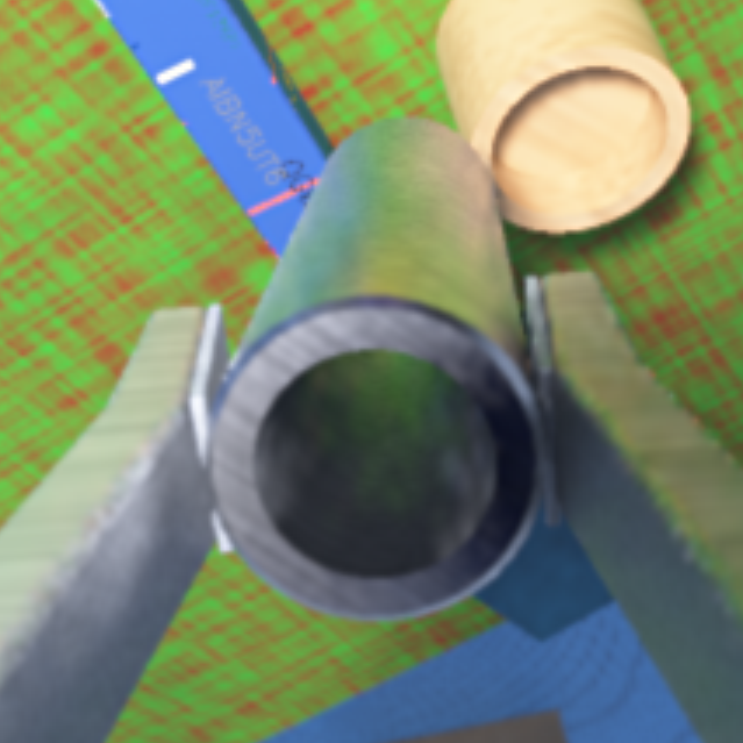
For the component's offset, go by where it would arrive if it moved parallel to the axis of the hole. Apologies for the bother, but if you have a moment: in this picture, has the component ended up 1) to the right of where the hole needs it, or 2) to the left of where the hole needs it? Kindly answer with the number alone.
2
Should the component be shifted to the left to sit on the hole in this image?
No
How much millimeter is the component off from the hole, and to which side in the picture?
29.8 mm to the left
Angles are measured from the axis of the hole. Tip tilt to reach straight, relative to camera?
32° toward the camera.
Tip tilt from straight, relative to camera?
32° away from the camera.
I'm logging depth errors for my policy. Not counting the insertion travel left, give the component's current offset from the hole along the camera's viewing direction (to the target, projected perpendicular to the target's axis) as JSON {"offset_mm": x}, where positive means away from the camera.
{"offset_mm": -13.2}
